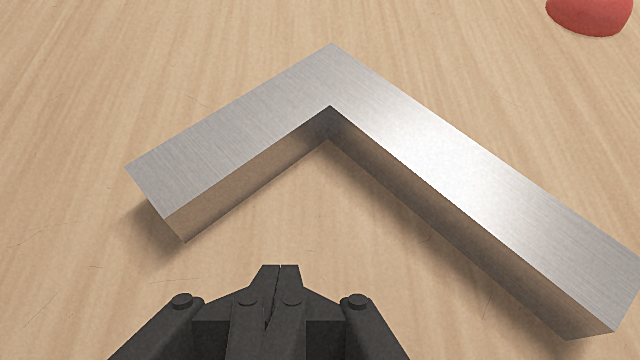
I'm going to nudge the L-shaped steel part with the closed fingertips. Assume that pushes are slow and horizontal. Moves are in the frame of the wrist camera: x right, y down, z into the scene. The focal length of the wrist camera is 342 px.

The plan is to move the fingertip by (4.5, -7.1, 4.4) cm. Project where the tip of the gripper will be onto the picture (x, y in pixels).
(396, 91)

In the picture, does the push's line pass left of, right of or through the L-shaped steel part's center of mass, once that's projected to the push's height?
Through it

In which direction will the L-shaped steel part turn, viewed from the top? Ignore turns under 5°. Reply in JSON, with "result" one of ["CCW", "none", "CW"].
{"result": "none"}

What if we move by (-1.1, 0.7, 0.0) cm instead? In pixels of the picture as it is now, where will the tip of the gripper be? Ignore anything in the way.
(244, 313)

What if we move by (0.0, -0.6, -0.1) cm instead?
(280, 269)

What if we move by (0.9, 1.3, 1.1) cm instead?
(312, 317)
